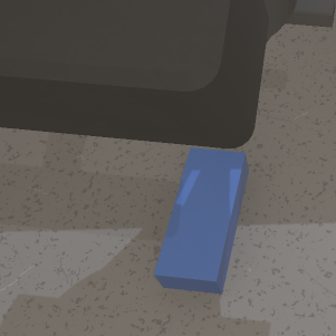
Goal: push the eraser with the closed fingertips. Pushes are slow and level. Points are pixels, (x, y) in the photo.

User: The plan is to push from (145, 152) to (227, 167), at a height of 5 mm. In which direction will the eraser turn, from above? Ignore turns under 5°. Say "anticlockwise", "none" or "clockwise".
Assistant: clockwise

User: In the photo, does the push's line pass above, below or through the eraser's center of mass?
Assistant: Above it

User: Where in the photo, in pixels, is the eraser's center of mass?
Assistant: (205, 217)
